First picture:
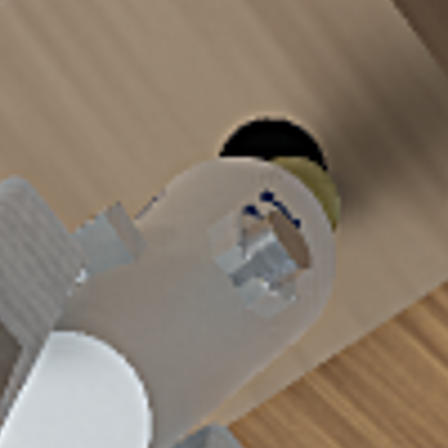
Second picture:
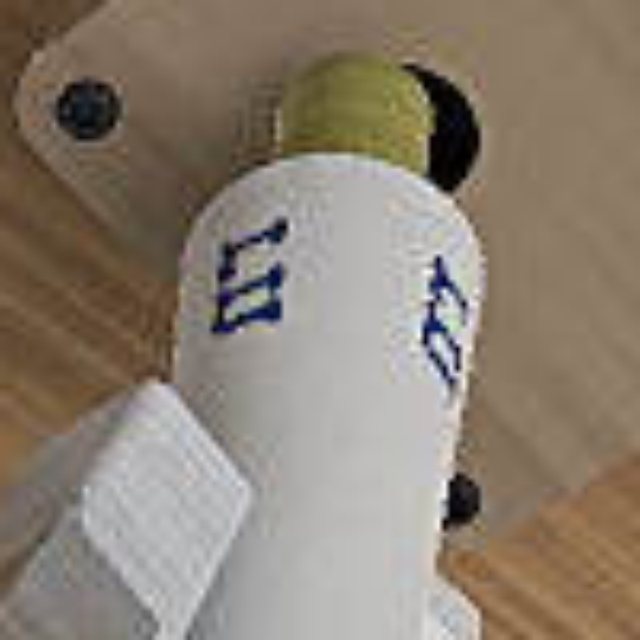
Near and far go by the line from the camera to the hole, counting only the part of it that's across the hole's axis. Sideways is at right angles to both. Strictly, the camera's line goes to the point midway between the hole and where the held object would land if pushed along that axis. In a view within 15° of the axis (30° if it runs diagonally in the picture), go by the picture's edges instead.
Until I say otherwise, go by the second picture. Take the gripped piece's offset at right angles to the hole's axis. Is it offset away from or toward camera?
Toward

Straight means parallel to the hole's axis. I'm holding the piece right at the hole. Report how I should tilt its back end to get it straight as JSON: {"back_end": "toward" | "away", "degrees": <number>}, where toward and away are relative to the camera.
{"back_end": "toward", "degrees": 5}

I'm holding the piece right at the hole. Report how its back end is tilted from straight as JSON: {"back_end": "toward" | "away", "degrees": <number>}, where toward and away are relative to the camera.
{"back_end": "away", "degrees": 5}

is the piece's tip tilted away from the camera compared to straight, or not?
no

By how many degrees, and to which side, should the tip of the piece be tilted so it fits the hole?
5° to the right

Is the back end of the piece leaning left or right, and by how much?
Right, 5°

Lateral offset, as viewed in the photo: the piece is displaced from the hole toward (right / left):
Left
